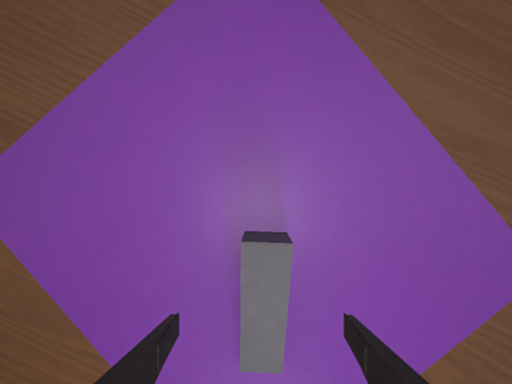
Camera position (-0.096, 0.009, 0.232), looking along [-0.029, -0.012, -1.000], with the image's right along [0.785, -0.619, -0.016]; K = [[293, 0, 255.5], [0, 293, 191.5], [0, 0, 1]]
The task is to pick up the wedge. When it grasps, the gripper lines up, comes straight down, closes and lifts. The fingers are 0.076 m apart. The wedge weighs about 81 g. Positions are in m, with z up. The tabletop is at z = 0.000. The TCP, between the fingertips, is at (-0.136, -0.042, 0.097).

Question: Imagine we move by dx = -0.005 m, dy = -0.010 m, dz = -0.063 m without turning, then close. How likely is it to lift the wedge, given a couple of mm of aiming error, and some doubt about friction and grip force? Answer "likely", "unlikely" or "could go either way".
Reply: could go either way
